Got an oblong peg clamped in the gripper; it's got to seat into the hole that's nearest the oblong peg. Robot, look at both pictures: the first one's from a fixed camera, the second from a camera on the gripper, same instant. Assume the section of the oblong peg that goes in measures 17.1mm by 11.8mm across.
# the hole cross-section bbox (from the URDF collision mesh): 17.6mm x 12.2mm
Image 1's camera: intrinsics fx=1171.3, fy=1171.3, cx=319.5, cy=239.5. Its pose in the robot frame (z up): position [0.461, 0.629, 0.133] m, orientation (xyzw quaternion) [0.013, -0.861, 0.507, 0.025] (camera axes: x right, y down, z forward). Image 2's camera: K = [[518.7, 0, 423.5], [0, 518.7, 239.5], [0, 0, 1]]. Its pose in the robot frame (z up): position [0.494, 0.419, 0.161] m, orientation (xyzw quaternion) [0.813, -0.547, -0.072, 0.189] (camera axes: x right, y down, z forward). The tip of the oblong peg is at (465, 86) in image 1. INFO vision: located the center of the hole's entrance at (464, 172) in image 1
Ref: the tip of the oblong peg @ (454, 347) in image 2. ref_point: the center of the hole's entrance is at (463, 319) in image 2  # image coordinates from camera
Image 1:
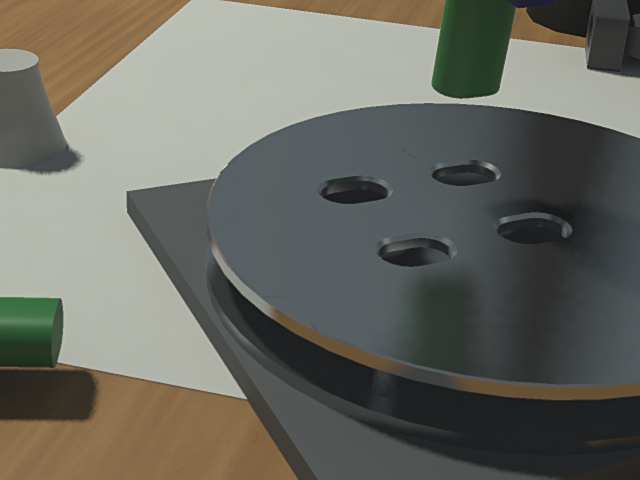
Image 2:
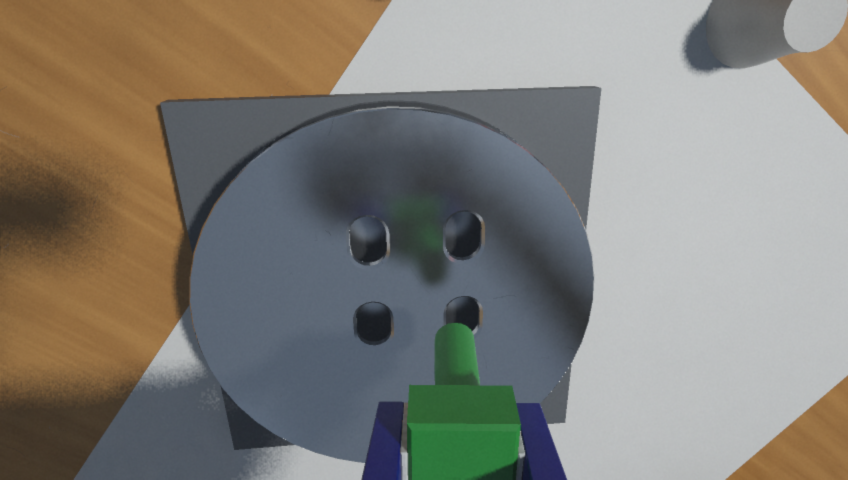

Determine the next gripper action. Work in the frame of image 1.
Tilt the oblong peg's tail end 3 degrees to the left and 5 degrees away from the viewer, pivoting on its leading end. Shift the oblong peg 3 mm to the right and 10 mm away from the viewer. Then push it straight in.
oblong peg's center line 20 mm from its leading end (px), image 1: (479, 8)
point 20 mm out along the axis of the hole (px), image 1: (474, 100)
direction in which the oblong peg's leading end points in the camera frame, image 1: [-0.10, 0.82, 0.56]
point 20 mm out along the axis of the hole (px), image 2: (473, 352)
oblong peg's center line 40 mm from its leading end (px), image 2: (460, 448)
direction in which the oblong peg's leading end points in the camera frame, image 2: [0.02, -0.39, 0.92]
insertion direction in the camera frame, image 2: [-0.09, -0.39, 0.92]
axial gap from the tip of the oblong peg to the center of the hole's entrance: 28 mm
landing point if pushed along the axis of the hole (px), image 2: (442, 301)
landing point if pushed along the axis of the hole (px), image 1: (452, 188)
